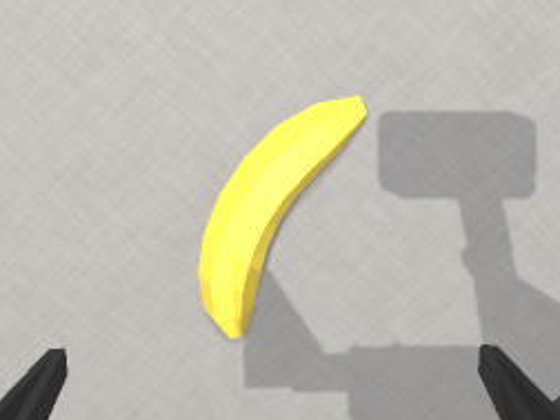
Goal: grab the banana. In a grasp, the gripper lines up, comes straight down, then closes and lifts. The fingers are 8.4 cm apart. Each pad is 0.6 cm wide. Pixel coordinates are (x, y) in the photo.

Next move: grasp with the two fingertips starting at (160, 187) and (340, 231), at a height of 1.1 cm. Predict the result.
It's held firmly, and lifts cleanly.
